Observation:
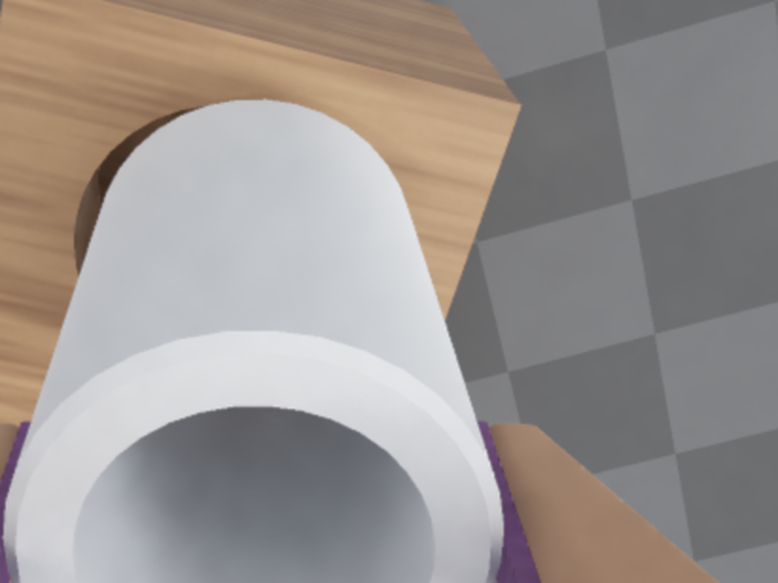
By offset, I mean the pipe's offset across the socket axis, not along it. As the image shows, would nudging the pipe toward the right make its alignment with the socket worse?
Yes
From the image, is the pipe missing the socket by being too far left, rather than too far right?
No
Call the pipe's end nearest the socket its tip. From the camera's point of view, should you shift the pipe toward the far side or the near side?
The far side
